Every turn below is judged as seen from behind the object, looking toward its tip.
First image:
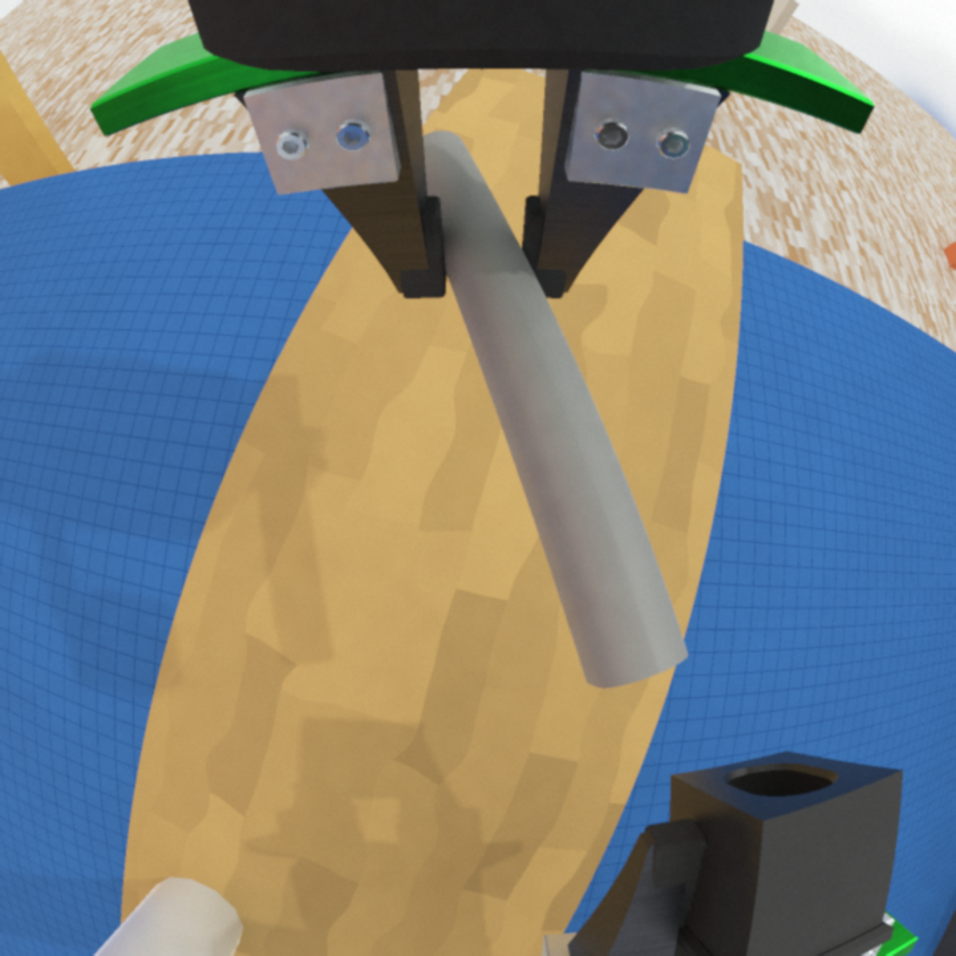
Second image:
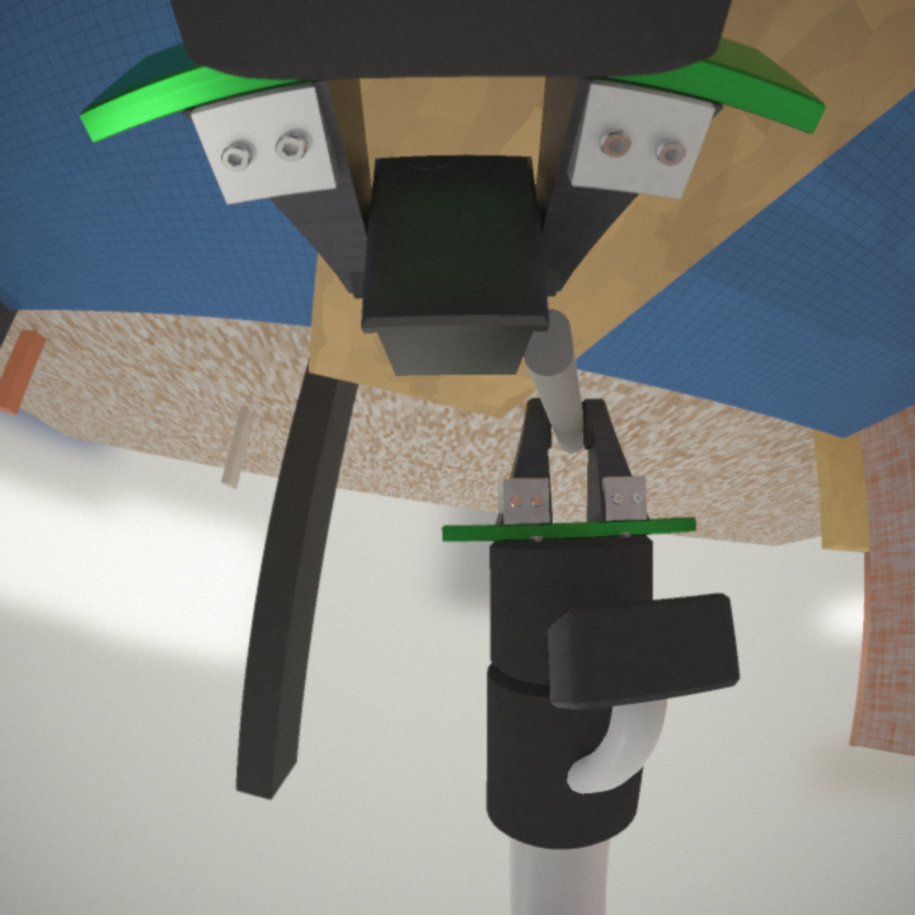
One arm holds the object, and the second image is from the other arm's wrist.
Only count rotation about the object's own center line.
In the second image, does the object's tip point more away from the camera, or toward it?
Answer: Toward
